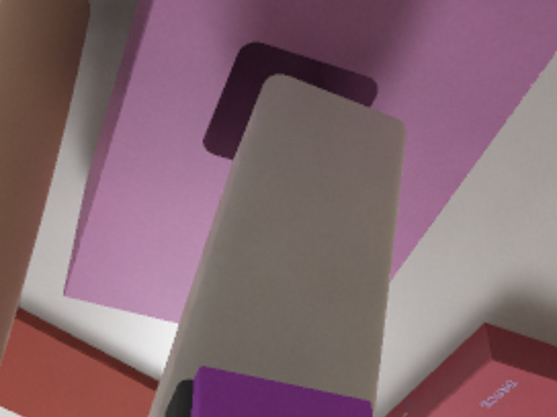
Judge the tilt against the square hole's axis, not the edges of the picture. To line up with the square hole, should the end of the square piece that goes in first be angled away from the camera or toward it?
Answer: toward

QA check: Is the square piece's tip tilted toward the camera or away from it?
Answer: The tip is tilted 5° away from the camera.

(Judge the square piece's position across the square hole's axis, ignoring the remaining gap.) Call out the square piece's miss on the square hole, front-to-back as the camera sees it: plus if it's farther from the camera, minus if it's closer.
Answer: +2 mm

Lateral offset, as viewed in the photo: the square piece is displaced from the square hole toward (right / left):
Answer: Right

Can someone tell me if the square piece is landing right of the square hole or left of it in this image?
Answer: It's landing right of it.

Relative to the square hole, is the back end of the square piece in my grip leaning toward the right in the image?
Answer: No

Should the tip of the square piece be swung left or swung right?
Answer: It should be swung left.

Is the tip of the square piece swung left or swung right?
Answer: It's swung right.

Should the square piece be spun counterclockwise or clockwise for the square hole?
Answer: Clockwise
